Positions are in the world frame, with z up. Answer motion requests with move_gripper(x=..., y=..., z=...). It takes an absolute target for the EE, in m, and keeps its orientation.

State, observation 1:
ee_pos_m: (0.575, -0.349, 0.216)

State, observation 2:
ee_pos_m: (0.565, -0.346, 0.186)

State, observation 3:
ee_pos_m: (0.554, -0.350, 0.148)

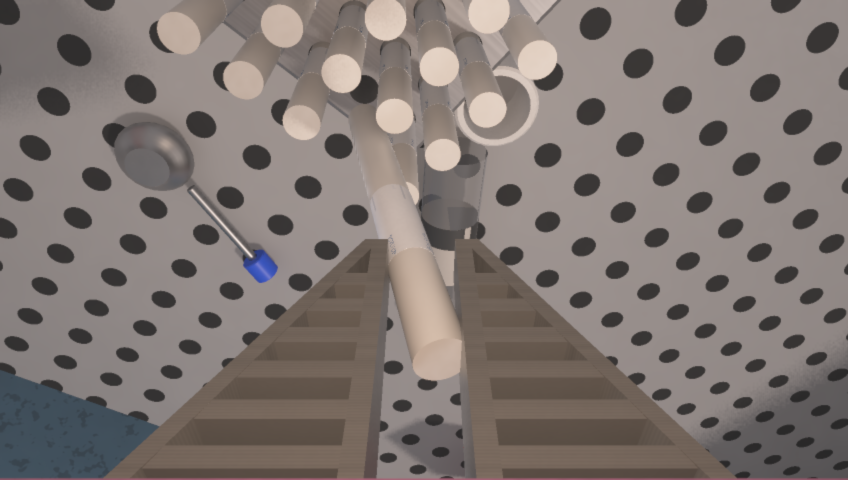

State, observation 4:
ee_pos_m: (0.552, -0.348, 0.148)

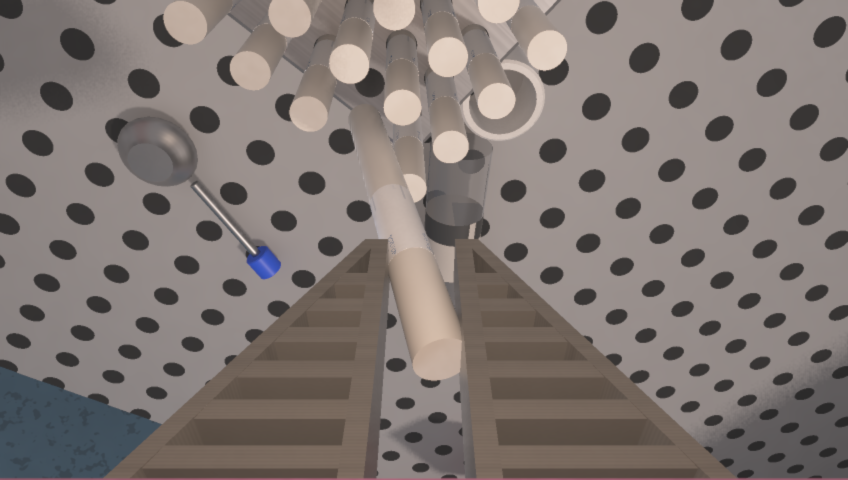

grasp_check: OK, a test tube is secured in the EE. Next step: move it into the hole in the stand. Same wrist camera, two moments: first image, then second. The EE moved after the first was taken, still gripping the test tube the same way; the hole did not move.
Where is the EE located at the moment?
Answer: (0.552, -0.348, 0.148)
